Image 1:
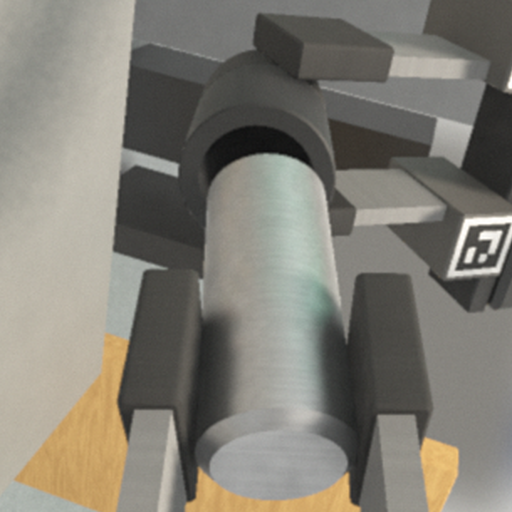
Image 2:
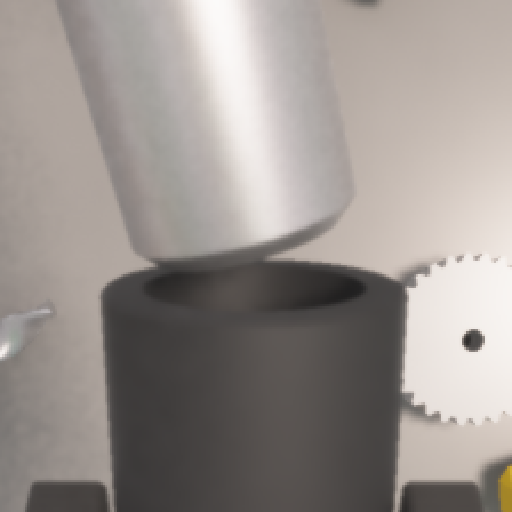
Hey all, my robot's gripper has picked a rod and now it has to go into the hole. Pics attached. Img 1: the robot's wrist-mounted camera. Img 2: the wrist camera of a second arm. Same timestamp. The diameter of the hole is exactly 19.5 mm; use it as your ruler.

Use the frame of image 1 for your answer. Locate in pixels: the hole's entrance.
[256, 180]
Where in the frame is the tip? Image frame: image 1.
[266, 195]
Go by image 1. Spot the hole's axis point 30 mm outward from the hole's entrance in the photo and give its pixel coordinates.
[249, 271]
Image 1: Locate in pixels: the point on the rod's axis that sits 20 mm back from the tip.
[270, 283]
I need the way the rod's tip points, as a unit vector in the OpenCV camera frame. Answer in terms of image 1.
[-0.03, -0.70, 0.72]
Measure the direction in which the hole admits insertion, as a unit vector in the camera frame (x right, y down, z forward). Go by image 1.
[0.02, -0.50, 0.87]
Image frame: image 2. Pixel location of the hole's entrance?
[254, 285]
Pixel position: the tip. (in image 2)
[247, 237]
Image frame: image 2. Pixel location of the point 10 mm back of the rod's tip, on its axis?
[217, 113]
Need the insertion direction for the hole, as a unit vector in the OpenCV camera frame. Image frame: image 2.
[0.00, 0.91, 0.41]
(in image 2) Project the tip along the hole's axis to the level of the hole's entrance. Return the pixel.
[248, 290]
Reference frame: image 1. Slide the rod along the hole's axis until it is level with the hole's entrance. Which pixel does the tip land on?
[266, 184]
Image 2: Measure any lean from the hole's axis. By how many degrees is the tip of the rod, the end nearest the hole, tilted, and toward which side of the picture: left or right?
14° to the right
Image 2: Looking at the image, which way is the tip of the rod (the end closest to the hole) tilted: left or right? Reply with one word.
right
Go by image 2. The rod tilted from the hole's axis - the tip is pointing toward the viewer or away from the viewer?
away
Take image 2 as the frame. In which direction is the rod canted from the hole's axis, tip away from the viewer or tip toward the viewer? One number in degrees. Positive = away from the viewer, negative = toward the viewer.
5
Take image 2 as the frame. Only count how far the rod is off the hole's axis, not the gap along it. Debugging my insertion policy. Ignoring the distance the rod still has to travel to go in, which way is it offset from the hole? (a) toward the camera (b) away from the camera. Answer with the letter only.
a
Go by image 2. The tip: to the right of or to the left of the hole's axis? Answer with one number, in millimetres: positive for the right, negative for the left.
-0.5
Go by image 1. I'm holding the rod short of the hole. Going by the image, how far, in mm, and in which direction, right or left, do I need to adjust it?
1.7 mm, left
